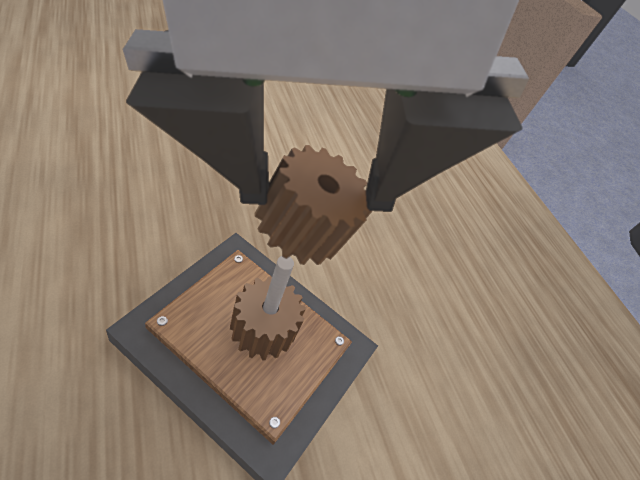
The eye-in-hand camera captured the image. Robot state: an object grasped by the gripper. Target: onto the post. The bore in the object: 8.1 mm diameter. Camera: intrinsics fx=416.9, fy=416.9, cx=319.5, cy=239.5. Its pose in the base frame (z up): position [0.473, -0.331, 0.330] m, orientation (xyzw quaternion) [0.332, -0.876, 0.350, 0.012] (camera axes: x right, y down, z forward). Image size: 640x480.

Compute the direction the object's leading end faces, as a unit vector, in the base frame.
[0.18, 0.11, -0.98]

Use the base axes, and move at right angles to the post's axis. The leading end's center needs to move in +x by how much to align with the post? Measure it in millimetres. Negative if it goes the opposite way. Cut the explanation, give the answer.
0.2

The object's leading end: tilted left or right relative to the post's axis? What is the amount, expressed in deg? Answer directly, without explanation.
Left, 12 deg

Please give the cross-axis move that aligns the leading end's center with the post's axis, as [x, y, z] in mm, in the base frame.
[0.2, 0.1, 0.0]
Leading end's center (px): [299, 225]
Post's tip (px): [285, 262]
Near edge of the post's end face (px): [283, 269]
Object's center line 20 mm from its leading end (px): [324, 189]
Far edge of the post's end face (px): [287, 256]
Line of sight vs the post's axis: 36 deg
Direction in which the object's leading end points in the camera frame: [-0.45, 0.55, 0.71]
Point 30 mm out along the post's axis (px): [302, 213]
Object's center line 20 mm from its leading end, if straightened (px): [312, 185]
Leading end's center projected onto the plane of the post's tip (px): [286, 262]
